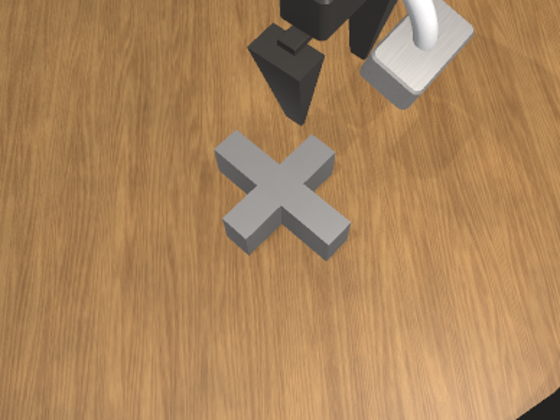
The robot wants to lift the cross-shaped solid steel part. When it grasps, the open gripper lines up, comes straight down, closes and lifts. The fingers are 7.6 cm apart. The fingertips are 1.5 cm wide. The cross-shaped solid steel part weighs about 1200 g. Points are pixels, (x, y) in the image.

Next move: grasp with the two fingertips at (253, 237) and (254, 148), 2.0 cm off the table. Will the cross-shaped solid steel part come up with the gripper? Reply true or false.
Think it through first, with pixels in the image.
Way in: a finger hits the cross-shaped solid steel part at (255, 230).
Answer: false
